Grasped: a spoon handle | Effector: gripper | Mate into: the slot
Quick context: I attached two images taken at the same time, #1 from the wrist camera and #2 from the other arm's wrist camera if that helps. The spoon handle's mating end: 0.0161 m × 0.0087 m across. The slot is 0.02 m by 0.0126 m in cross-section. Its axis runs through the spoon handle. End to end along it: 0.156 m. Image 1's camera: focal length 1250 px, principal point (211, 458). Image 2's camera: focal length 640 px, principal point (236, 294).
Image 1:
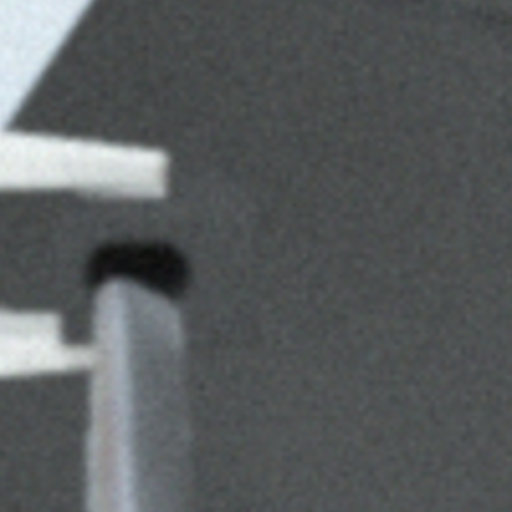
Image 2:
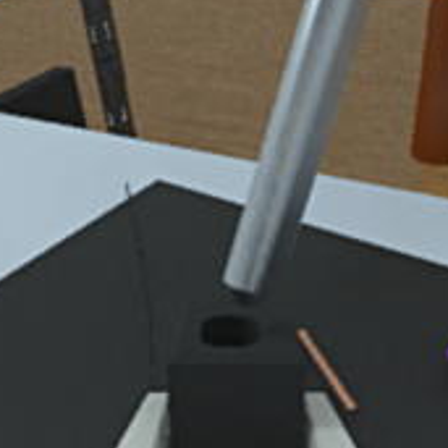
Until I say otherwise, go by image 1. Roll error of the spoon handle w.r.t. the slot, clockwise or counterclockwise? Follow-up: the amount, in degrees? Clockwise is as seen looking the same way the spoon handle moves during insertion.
31° clockwise
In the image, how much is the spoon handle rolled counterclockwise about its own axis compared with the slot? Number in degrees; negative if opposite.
-31
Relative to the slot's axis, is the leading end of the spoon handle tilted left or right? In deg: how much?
0°
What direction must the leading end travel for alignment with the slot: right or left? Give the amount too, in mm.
0 mm
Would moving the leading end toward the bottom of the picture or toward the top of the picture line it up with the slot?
Up
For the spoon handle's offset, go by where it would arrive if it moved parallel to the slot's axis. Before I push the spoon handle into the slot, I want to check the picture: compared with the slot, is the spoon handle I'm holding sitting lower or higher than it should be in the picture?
lower
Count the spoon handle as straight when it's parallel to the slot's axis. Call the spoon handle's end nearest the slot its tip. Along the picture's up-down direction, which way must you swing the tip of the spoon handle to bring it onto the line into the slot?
Downward
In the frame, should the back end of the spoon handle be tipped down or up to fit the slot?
up
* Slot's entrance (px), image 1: (137, 274)
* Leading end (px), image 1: (138, 300)
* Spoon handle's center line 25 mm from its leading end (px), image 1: (139, 374)
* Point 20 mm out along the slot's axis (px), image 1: (136, 298)
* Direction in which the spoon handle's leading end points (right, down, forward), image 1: [-0.05, -0.59, 0.80]
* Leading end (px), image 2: (247, 300)
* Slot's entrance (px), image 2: (230, 330)
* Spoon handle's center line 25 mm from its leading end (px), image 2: (282, 185)
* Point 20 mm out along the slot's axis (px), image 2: (229, 237)
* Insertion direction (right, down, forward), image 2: [0.00, 0.96, 0.29]
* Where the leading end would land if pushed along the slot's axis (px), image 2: (246, 329)
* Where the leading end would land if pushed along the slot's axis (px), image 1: (138, 293)
